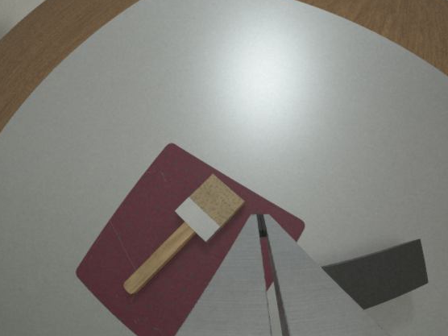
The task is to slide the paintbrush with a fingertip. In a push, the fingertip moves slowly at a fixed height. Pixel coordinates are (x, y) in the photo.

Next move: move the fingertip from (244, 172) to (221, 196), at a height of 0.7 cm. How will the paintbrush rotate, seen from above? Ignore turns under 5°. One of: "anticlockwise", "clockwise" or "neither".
neither
